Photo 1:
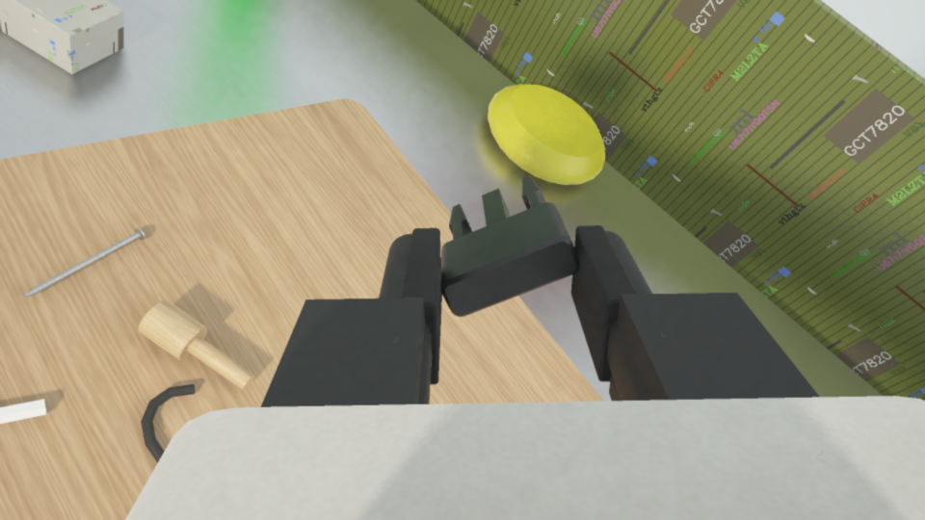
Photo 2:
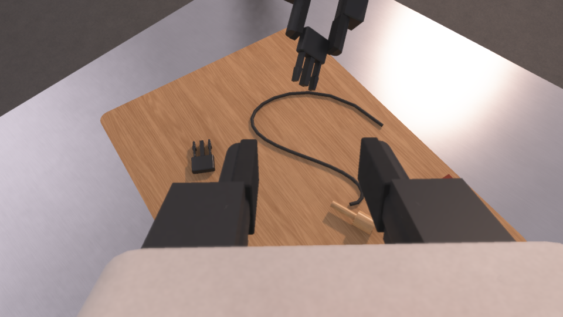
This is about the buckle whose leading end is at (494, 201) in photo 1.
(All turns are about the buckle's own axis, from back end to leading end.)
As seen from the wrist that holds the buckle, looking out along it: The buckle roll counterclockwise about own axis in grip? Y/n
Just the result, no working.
Yes

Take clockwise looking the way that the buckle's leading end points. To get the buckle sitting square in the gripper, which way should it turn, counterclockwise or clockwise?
Clockwise

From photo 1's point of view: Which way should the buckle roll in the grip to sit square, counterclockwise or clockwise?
Clockwise
